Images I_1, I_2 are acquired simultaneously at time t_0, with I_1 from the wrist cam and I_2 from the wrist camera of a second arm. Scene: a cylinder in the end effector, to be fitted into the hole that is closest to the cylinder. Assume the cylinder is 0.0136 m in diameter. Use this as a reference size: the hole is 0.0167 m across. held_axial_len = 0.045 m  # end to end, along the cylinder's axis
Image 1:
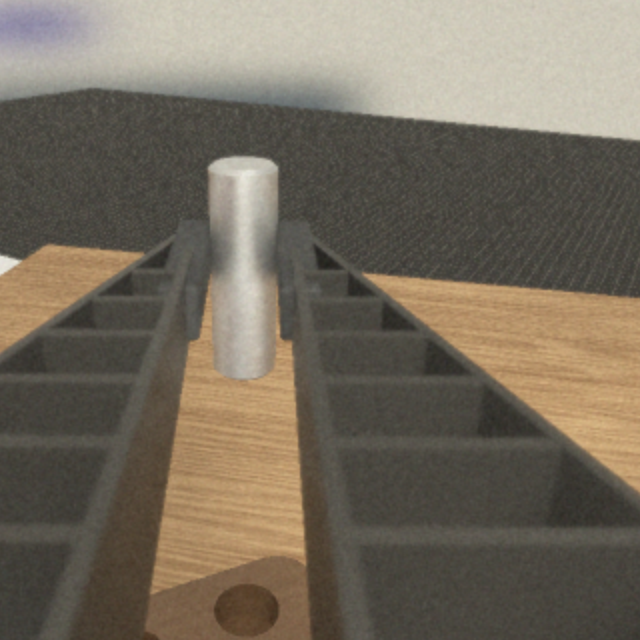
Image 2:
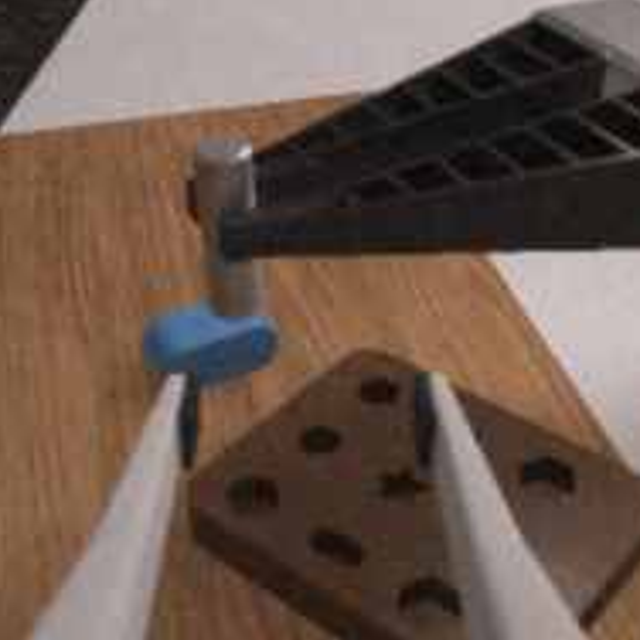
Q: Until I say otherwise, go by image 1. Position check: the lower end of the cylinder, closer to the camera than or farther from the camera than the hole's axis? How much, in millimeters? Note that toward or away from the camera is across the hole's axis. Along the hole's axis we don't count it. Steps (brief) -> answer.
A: Image 1: leading end at (244, 366), hole at (246, 609)
Image 2: leading end at (235, 307), hole at (253, 495)
Let g be the gap along the axis, d the offset away from image 1's camera, and s the offset to the right in image 1
s ≈ -0.4 mm
In image 1 it looks 47.8 mm out along the axis: 0.67 g + 0.74 d = 47.8
In image 2 it looks 48.3 mm out along the axis: 0.7 g - 0.27 d + 0.66 s = 48.3
Solving: g = 69.9 mm, d = 1.3 mm
So: Farther, 1.3 mm

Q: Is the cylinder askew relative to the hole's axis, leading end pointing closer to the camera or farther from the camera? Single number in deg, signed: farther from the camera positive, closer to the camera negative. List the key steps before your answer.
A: If it were straight, the cylinder would be seen about 60° from end-on
It's seen about 61° from end-on
Its top leans 61 - 60 = 1° farther from the camera, so its leading end points closer to the camera
So: -1
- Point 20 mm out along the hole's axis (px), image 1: (246, 548)
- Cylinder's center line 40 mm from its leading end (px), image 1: (243, 187)
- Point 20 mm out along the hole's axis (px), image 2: (249, 447)
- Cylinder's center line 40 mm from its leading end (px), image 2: (223, 165)
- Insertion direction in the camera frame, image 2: [0.02, 0.74, 0.67]
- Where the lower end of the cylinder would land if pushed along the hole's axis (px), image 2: (250, 497)
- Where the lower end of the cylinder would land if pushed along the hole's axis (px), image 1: (245, 606)
